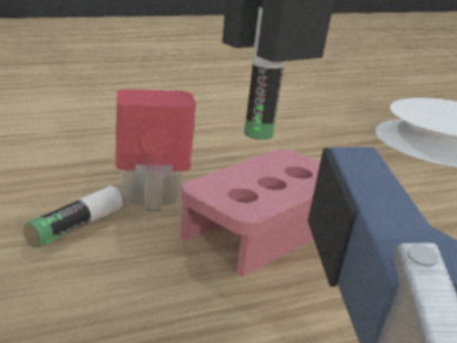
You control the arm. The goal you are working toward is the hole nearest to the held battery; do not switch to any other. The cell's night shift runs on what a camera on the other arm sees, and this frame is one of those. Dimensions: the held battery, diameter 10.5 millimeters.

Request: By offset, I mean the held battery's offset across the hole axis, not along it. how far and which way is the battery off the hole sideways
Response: 3 mm right
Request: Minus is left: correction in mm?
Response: -3 mm
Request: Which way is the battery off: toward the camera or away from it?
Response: Away from the camera, 2 mm.
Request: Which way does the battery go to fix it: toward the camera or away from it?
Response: Toward the camera, 2 mm.
